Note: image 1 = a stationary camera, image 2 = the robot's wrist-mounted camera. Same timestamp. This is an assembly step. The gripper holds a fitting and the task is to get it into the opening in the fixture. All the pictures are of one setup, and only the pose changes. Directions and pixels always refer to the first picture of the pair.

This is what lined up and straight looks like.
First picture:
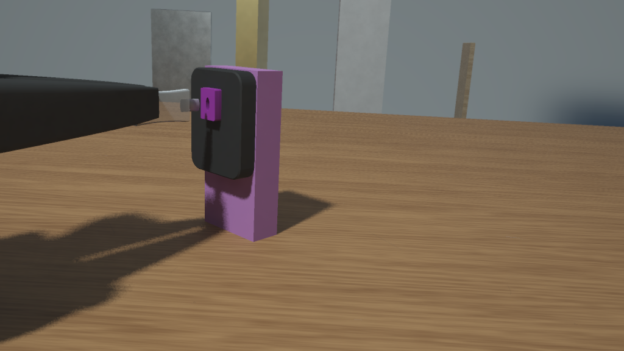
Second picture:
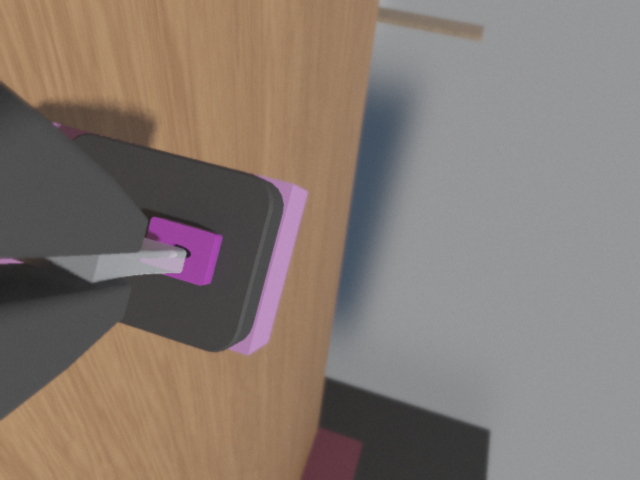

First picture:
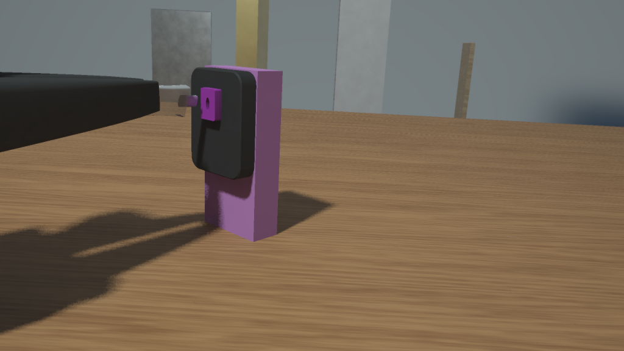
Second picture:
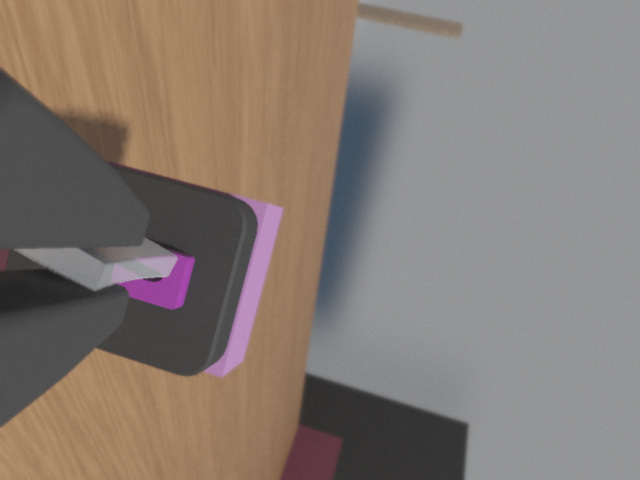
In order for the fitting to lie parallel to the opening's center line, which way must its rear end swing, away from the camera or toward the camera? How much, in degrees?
0°

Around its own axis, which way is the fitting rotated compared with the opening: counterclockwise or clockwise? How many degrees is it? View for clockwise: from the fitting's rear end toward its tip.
14° clockwise

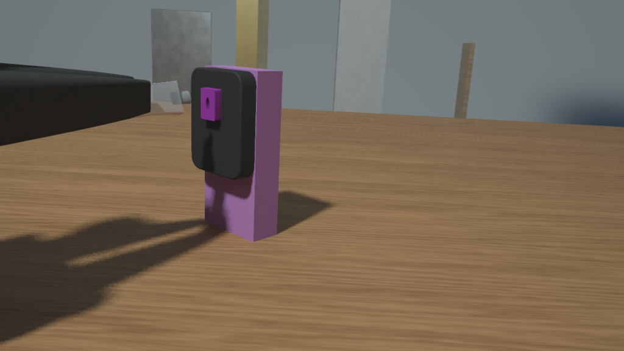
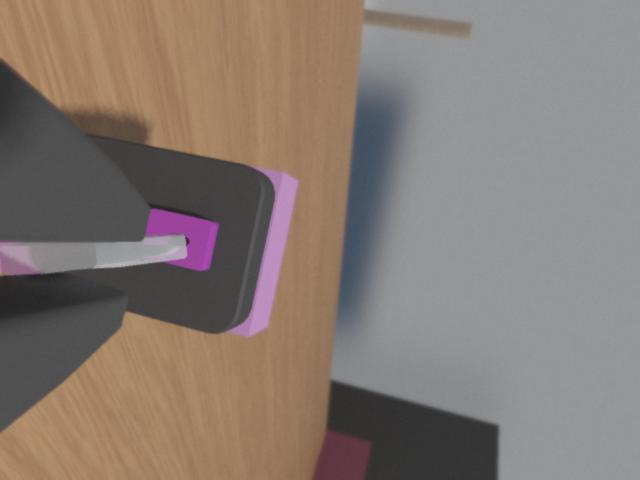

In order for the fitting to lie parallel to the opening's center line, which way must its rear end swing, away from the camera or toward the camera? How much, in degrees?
1° away

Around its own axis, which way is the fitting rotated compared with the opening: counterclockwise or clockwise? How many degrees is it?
20° counterclockwise

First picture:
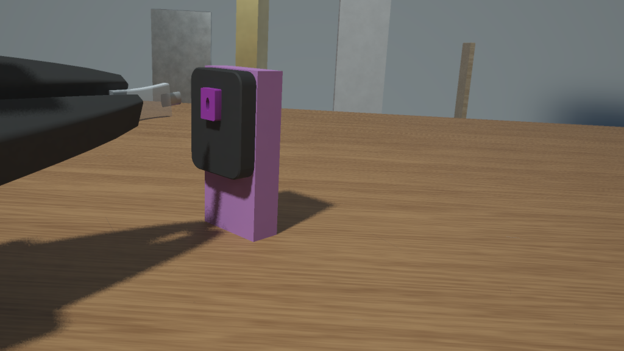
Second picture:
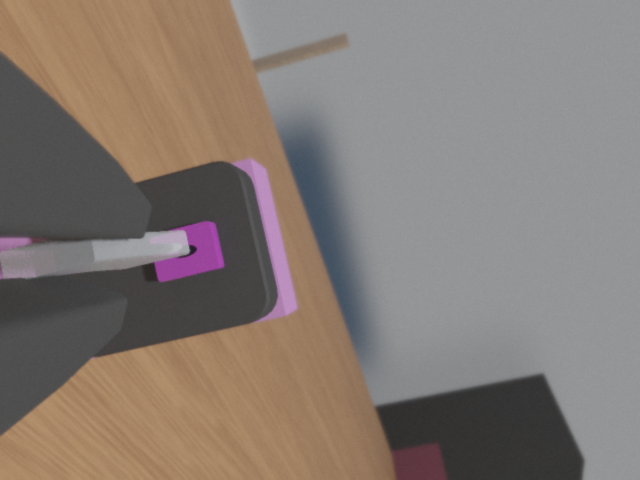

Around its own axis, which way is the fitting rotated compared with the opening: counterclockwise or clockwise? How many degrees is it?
1° clockwise
